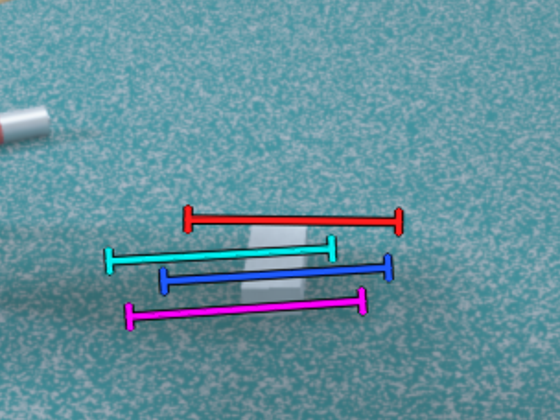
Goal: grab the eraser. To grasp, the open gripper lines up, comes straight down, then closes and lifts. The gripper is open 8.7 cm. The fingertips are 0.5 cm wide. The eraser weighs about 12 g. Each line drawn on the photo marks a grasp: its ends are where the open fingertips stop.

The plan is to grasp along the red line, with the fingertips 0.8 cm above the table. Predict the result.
The fingers miss it, and close on air.
